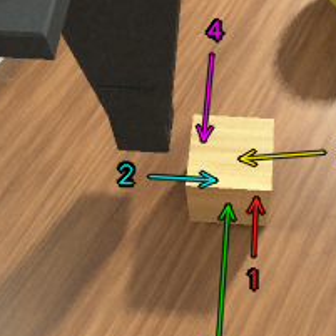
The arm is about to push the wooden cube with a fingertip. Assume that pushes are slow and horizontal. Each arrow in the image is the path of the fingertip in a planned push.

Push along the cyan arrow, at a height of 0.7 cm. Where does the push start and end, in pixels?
From (149, 176) to (214, 180)

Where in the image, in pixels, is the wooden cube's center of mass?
(230, 171)

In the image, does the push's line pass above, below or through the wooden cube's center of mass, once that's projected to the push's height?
Through it

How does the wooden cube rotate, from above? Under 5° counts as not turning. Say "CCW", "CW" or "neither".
neither
